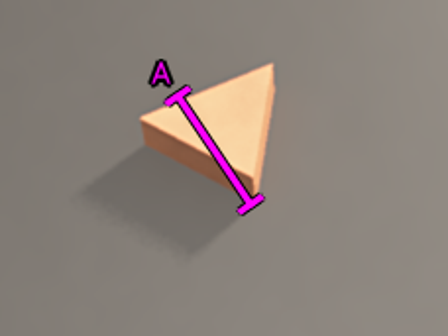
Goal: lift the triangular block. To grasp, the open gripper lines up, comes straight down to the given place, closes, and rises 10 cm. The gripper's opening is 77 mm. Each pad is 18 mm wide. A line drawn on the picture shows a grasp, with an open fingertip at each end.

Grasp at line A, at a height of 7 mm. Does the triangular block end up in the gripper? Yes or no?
Yes
